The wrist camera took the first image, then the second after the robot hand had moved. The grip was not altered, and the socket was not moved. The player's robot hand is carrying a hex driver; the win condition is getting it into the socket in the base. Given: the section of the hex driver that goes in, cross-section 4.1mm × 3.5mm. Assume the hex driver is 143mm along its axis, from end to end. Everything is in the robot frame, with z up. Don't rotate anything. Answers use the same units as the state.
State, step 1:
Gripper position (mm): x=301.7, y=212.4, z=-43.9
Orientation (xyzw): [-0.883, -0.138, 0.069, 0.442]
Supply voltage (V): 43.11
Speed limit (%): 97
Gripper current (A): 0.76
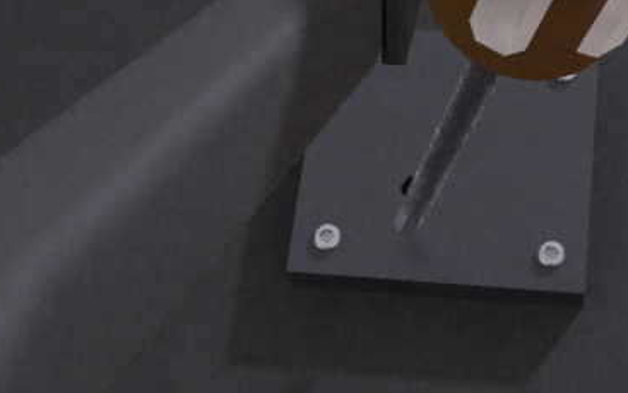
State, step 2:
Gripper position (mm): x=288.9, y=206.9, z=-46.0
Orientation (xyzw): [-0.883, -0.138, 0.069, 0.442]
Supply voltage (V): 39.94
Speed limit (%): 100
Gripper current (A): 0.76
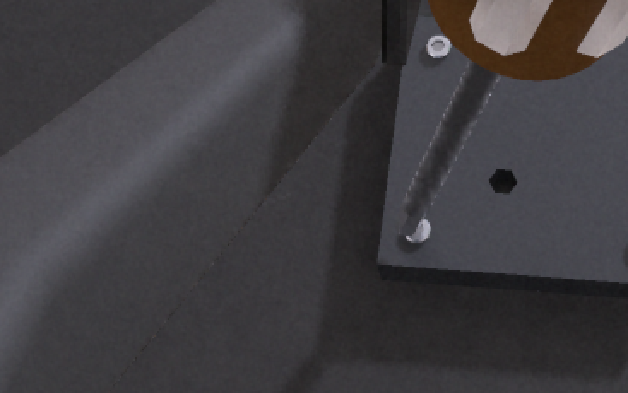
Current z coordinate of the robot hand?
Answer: -46.0 mm
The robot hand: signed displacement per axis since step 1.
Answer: x=-12.8, y=-5.5, z=-2.1
